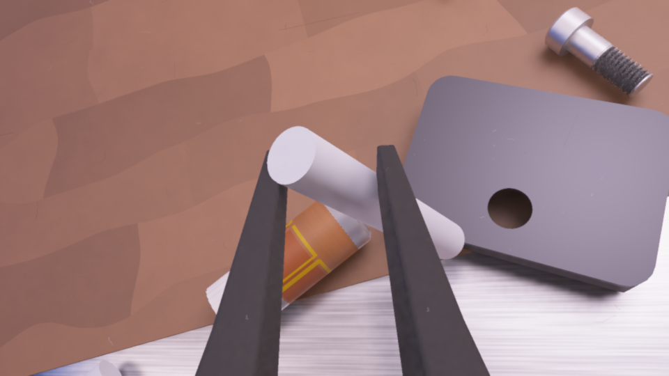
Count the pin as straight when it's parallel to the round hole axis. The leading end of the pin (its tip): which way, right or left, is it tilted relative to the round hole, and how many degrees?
Right, 21°
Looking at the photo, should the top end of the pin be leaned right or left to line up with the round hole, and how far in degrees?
Right, 21°
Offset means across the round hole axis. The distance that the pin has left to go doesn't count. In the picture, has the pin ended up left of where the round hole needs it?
Yes
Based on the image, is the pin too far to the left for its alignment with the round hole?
Yes
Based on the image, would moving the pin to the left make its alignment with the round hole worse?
Yes
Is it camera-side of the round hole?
Yes.
